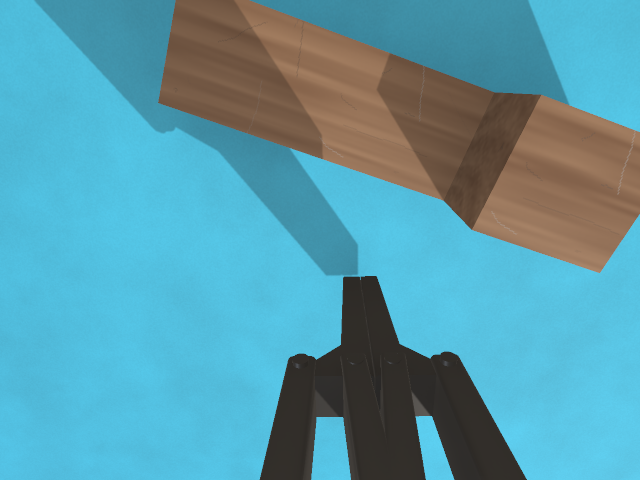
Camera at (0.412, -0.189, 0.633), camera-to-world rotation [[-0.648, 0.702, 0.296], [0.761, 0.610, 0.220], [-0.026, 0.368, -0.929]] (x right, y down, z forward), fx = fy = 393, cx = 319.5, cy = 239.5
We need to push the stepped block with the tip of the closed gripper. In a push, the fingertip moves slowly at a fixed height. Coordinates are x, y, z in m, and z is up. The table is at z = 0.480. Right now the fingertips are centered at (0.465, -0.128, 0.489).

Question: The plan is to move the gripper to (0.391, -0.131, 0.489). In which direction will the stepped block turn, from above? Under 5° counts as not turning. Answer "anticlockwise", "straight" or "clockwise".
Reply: anticlockwise
